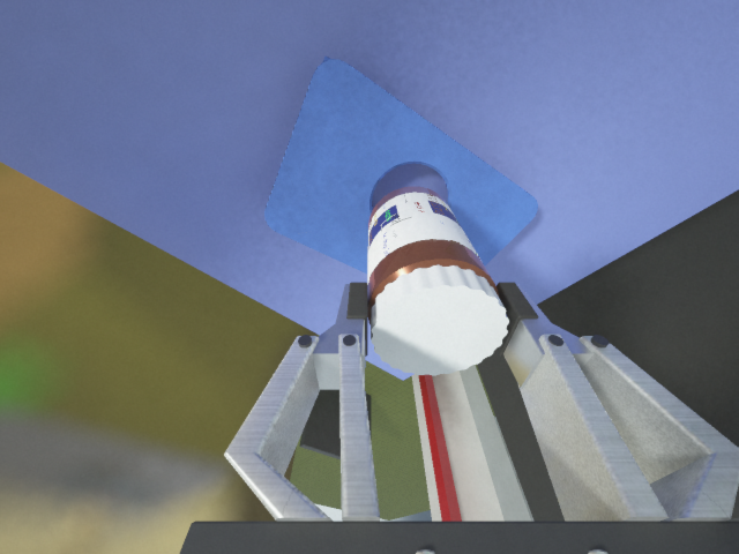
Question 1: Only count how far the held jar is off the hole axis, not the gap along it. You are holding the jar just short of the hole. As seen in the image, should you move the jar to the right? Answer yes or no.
Yes
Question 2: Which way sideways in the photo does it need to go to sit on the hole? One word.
right
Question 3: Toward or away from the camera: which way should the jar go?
Toward the camera
